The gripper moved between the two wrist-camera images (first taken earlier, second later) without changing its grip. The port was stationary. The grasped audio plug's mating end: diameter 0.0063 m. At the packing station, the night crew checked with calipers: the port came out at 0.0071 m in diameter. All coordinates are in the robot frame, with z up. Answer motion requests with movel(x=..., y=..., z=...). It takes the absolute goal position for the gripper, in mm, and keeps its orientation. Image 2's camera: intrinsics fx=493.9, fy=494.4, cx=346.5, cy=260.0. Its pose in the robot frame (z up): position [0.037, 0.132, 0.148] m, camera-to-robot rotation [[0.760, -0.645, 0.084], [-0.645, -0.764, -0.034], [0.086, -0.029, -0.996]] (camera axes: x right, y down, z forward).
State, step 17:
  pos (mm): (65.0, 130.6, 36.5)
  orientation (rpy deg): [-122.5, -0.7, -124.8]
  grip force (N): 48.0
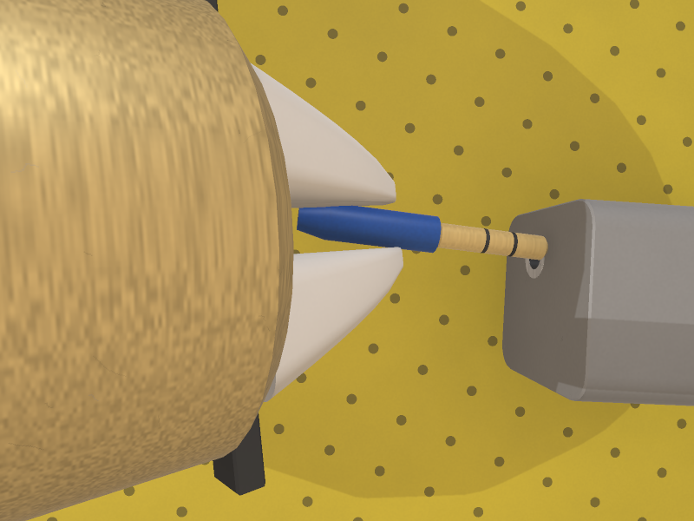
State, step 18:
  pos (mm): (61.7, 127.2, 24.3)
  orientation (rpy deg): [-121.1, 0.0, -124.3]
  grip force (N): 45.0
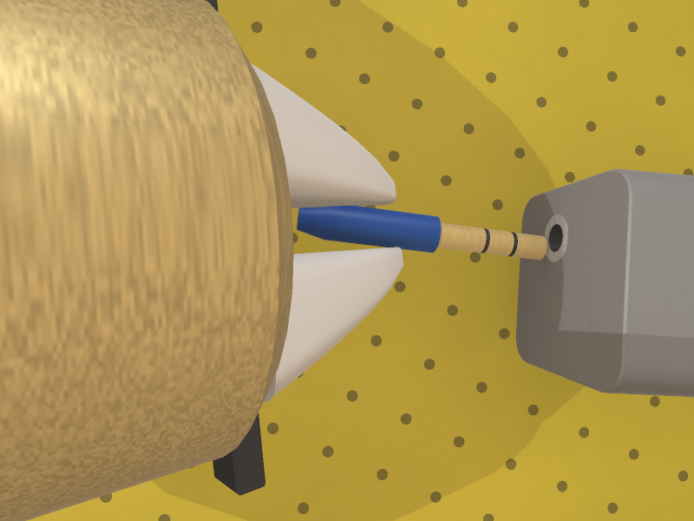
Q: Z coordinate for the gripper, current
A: 24.3
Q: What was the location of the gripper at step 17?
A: (65.0, 130.6, 36.5)
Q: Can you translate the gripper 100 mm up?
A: movel(x=61.7, y=127.2, z=124.3)
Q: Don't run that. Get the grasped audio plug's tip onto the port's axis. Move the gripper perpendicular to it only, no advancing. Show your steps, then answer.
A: Now at (61.7, 127.2, 24.3)
Move by (1.6, 1.7, 5.4)
x: 61.7 + 1.6 = 63.3
y: 127.2 + 1.7 = 128.9
z: 24.3 + 5.4 = 29.7
So: movel(x=63.3, y=128.9, z=29.7)
